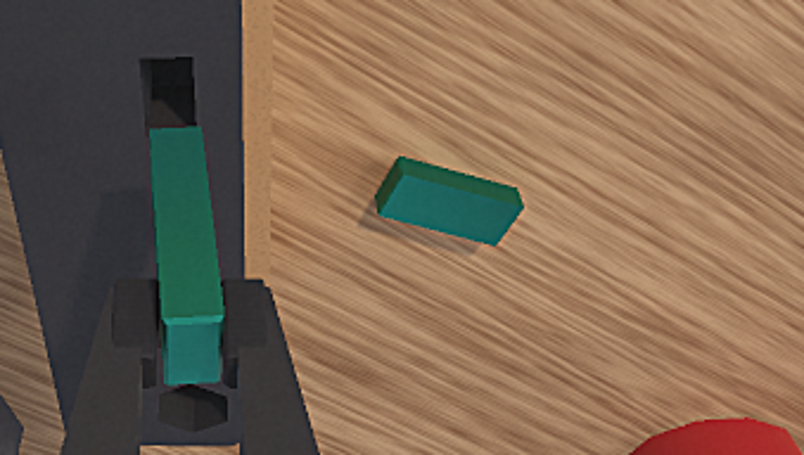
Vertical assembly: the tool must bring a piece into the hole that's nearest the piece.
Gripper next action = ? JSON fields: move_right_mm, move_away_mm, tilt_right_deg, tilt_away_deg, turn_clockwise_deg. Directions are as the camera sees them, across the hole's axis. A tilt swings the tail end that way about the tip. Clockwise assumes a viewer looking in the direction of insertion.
{"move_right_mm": -2.5, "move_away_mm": 0.3, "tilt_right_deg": -7, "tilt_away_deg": -6, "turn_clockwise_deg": -3}
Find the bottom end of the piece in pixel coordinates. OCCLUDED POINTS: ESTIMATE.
(175, 160)
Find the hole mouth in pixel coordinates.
(168, 98)
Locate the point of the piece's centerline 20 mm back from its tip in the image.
(182, 237)
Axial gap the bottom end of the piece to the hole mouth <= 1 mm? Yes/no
no
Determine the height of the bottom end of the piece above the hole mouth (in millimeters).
21.5
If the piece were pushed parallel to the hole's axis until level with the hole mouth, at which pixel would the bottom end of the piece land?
(180, 98)
